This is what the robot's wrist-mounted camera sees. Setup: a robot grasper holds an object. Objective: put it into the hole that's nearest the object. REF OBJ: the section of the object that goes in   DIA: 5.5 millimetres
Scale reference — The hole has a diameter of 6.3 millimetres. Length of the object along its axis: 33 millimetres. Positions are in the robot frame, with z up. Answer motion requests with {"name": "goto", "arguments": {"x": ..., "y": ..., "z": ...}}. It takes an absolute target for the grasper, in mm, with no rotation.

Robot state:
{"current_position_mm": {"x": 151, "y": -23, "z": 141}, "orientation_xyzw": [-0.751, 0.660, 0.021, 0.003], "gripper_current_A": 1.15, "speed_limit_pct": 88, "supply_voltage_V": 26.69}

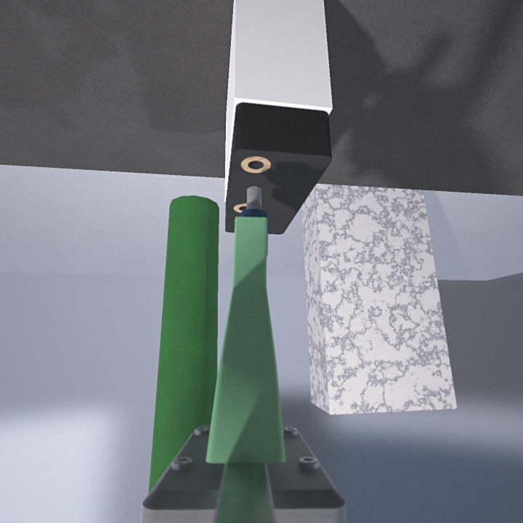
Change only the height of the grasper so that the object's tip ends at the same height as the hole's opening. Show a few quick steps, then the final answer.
Now at {"x": 151, "y": -23, "z": 141}
Move by {"x": 0, "y": 0, "z": -10}
x: 151 + 0 = 151
y: -23 + 0 = -23
z: 141 - 10 = 131
Answer: {"name": "goto", "arguments": {"x": 151, "y": -23, "z": 131}}
